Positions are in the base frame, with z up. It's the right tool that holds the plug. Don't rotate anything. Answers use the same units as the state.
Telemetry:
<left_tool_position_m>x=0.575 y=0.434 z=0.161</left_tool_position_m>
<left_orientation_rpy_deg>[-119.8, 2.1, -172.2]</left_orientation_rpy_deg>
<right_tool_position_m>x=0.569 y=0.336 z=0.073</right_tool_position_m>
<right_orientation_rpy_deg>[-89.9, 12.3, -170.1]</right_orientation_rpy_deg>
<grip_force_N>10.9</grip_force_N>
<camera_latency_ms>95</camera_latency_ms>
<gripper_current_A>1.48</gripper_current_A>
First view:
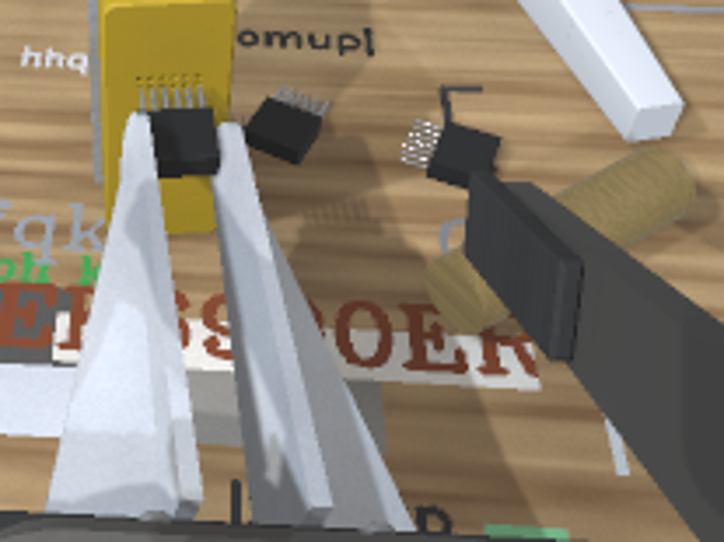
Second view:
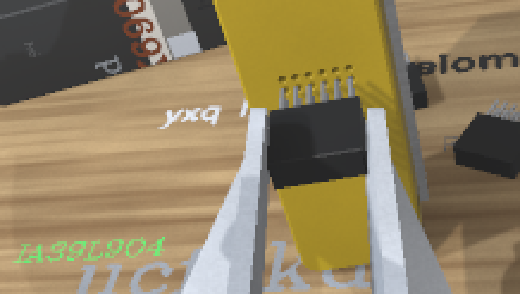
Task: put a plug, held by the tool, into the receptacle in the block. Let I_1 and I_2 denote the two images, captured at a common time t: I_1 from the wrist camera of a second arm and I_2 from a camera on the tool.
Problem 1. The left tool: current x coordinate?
0.575
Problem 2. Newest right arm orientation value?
[-89.9, 12.3, -170.1]
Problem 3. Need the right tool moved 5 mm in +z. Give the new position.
x=0.569 y=0.336 z=0.078
